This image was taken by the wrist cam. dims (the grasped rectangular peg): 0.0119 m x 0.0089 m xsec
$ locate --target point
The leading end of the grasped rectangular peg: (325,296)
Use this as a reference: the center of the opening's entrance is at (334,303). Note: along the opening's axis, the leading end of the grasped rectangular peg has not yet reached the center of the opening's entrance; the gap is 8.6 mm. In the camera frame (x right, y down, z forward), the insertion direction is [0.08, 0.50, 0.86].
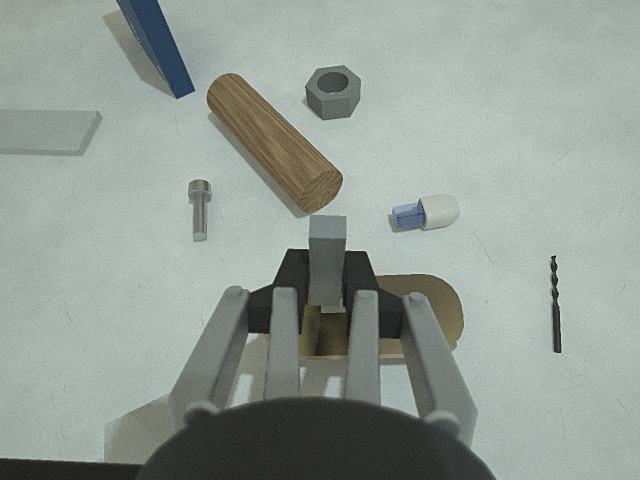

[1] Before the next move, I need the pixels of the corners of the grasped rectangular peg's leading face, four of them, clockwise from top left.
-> (312,286), (339,287), (339,306), (311,305)
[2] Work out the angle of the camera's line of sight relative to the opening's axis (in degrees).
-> 21°
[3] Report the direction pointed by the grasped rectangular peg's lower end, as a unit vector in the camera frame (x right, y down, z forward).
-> [0.00, 0.54, 0.84]
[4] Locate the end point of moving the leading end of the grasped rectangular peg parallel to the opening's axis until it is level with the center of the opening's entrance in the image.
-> (326,303)
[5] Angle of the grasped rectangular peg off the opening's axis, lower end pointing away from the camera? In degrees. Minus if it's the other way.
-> -2
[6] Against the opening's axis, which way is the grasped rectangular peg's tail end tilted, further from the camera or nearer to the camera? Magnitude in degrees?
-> Further, 2°
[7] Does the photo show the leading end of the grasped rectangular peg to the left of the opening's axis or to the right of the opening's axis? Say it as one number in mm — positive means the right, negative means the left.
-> -3.4
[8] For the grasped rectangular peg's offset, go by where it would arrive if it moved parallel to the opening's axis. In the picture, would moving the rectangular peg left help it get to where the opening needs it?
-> No
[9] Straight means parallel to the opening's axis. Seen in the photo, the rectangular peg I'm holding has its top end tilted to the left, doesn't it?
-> No
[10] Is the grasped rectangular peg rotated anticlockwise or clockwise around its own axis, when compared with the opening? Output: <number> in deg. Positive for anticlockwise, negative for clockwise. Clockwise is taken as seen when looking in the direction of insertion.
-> -2
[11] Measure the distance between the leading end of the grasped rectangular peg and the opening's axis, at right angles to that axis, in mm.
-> 3.5 mm
